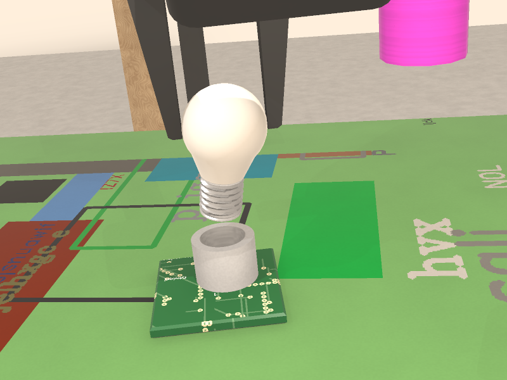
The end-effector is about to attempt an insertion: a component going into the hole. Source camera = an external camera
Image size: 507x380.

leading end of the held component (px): (220, 210)
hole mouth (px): (222, 236)
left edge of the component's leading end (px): (199, 210)
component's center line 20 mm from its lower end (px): (223, 156)
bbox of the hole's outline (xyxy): [199, 226, 245, 247]
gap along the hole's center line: 1.0 cm
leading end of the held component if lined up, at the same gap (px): (219, 209)
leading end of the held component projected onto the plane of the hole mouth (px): (223, 237)

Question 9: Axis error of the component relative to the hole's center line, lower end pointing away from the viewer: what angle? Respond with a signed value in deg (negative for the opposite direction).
9.1

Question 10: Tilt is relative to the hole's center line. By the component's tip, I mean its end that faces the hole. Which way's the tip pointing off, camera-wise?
Away from the camera.

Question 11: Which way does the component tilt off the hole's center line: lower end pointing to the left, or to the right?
left

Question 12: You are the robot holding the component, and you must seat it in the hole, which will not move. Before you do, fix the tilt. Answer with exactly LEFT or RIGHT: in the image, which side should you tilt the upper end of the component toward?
LEFT

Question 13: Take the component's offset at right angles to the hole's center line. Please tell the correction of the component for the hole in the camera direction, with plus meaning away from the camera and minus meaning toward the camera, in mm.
+1 mm
